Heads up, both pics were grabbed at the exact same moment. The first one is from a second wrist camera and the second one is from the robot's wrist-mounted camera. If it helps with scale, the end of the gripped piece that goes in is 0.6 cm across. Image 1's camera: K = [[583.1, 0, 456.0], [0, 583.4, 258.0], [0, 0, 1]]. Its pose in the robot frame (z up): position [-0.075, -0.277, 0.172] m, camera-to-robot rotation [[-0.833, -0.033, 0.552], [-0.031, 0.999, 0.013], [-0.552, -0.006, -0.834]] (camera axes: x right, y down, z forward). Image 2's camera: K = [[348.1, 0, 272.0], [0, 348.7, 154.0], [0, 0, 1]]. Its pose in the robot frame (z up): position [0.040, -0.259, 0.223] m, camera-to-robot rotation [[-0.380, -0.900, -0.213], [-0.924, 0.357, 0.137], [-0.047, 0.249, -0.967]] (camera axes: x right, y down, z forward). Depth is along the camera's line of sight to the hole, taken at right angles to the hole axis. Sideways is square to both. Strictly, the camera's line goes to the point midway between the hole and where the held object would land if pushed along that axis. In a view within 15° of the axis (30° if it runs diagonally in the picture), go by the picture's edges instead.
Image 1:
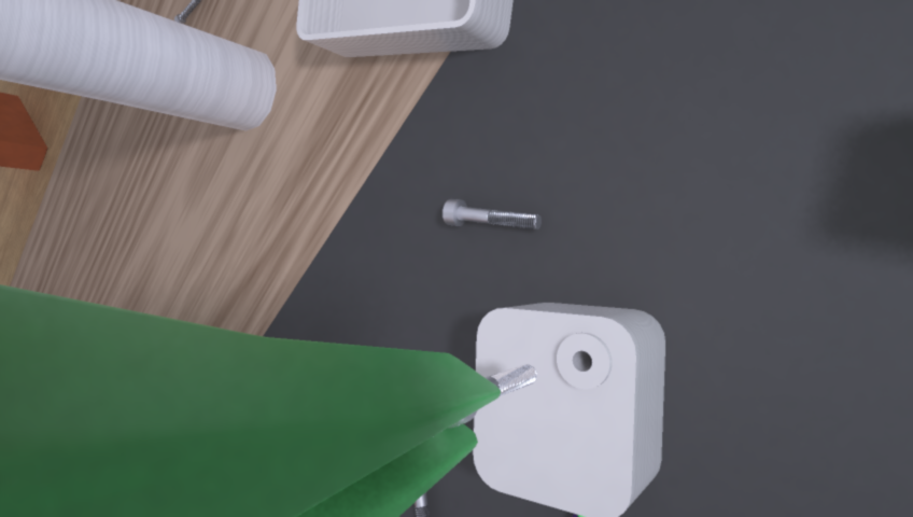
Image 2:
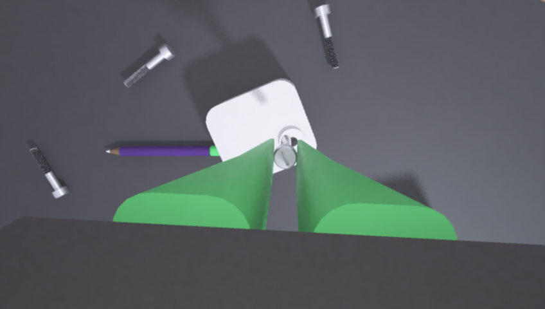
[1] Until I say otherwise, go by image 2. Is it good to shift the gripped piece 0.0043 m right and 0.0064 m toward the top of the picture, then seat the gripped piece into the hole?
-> Not yet. That move goes the wrong way. Move the gripped piece 0.0043 m right and 0.0064 m toward the bottom of the picture. Then slide it straight in.
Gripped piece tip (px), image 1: (528, 374)
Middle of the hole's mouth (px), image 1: (582, 361)
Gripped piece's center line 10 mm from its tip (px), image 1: (512, 379)
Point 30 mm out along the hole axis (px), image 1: (541, 376)
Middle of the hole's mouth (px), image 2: (292, 141)
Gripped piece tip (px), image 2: (286, 139)
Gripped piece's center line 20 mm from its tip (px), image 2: (285, 147)
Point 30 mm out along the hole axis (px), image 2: (293, 152)
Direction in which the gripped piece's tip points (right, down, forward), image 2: [0.05, -0.25, 0.97]
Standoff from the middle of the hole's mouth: 0.0230 m
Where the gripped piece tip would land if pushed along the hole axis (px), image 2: (286, 132)
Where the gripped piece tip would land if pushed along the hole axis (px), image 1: (560, 363)
